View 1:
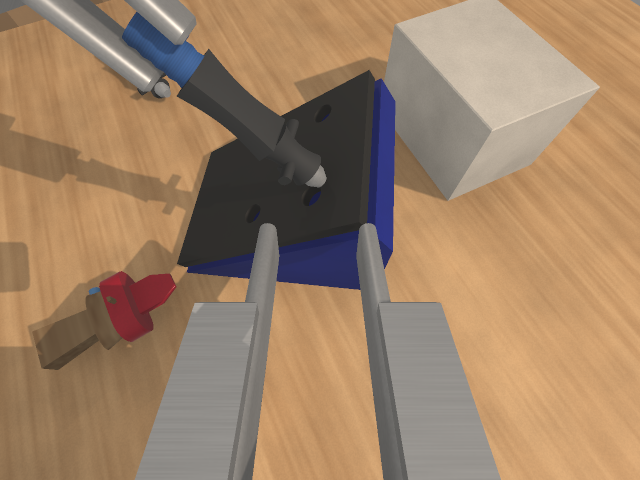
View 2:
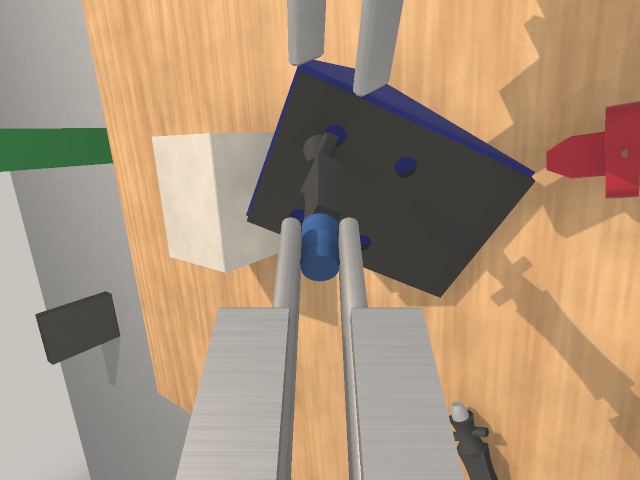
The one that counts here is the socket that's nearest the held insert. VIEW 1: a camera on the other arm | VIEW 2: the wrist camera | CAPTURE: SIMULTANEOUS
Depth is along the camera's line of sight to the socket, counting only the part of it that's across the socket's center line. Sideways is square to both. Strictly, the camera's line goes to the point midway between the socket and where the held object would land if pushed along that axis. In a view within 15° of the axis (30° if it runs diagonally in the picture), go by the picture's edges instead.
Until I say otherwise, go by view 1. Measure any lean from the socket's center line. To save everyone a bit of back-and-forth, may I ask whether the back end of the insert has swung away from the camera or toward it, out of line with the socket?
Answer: Away
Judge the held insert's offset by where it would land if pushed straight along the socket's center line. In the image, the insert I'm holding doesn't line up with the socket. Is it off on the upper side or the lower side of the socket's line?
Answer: upper
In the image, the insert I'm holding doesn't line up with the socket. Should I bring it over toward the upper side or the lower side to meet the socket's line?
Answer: lower
